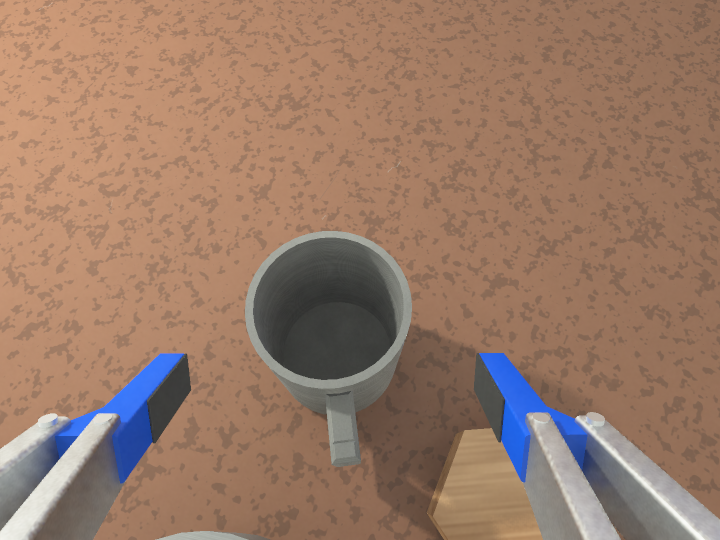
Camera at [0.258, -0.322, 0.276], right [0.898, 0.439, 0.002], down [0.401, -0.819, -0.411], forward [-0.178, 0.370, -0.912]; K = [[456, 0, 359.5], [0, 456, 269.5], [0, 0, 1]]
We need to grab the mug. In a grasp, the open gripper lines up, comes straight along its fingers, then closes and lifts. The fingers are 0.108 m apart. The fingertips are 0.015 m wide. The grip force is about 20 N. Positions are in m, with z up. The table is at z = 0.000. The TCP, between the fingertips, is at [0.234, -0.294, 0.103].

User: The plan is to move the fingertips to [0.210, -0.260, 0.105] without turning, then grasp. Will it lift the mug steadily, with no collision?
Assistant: No.
